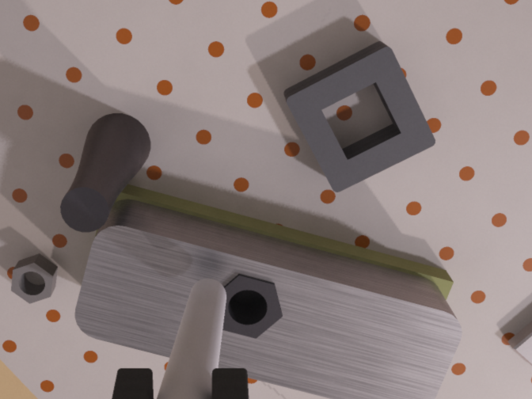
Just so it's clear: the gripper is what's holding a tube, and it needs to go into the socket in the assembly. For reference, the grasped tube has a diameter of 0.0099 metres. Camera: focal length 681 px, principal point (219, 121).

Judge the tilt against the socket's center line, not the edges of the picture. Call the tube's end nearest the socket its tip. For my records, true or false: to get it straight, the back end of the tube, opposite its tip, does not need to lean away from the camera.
False

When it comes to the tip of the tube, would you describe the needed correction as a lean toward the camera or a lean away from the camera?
Toward

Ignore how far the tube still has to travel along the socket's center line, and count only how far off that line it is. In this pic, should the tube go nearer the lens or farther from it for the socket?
Farther

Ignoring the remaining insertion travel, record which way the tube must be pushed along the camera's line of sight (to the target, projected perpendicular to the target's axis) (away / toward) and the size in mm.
Away, 7.8 mm

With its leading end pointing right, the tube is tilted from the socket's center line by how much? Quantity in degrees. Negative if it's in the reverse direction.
2

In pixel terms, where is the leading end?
(208, 296)

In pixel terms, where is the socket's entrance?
(247, 307)

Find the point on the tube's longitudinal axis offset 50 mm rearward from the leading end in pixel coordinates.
(192, 367)

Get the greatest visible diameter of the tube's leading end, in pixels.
36 px

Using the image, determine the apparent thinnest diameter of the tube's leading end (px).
36 px

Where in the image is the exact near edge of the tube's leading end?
(208, 278)

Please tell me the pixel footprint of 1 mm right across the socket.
3.5

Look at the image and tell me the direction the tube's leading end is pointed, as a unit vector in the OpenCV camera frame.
[0.04, -0.02, 1.00]

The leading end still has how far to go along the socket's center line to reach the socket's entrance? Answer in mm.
7.5 mm
